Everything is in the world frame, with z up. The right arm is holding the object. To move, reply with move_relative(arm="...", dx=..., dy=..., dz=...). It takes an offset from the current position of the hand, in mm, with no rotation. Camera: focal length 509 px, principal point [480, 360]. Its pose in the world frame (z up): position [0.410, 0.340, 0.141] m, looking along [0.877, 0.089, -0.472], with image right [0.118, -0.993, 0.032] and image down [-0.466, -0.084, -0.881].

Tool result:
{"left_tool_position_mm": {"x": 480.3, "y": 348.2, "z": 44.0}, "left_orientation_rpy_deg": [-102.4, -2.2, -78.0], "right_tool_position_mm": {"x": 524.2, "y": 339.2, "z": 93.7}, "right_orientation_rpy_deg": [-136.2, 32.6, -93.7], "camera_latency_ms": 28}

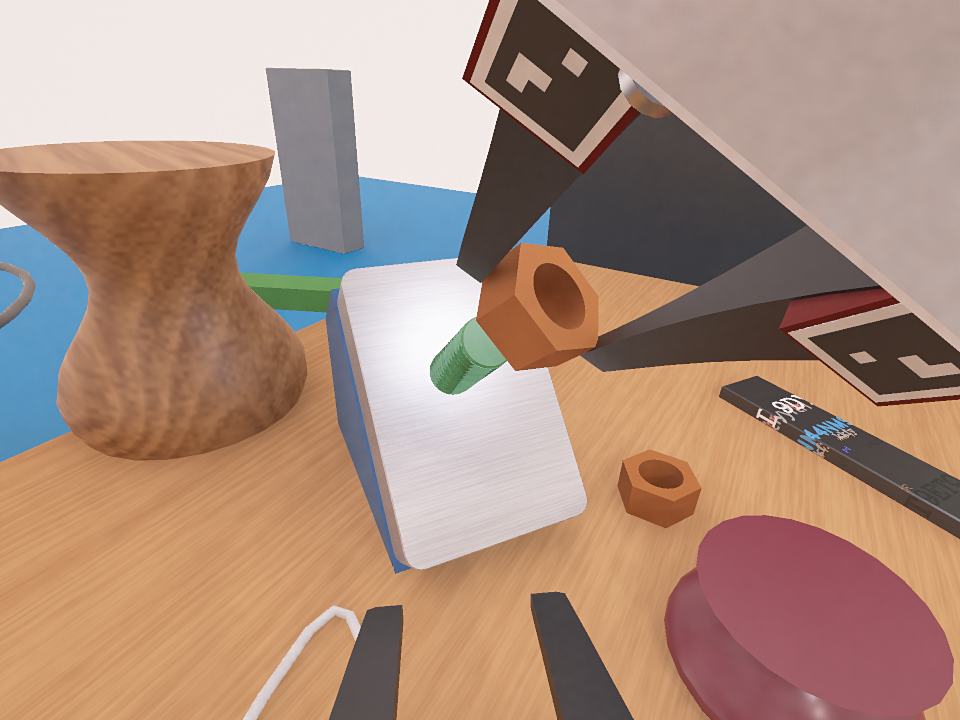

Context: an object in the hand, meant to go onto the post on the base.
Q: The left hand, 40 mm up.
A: move_relative(arm="left", dx=0.0, dy=0.0, dz=40.0)
